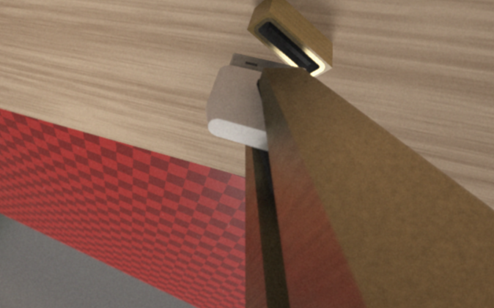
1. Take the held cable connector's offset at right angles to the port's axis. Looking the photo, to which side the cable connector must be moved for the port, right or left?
Right
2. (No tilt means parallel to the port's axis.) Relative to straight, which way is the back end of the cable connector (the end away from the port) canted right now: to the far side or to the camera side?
Camera side
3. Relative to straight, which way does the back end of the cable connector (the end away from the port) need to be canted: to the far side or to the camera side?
Far side
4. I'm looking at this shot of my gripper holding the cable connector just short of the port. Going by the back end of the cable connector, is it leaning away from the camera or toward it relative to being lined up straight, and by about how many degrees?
Toward the camera, 3.8°
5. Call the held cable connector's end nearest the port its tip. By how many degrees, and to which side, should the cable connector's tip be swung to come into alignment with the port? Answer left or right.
1.8 degrees, right
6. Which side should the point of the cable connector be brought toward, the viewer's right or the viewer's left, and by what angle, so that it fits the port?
The viewer's right, 1.8°
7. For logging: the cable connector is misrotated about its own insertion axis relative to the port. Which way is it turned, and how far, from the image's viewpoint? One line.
counterclockwise 32.6 degrees
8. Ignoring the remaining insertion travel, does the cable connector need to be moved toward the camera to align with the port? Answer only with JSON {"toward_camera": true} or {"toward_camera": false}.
{"toward_camera": true}
